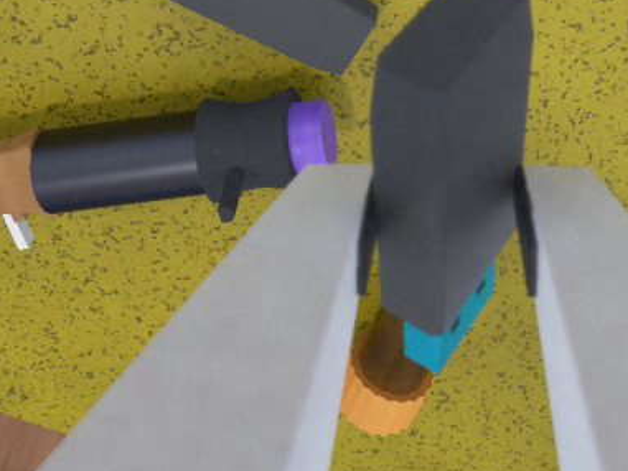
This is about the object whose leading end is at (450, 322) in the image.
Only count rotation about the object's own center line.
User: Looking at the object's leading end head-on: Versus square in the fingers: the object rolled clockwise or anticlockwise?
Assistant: Anticlockwise
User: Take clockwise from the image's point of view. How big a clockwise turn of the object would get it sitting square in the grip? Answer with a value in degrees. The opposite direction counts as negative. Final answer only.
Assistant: -32
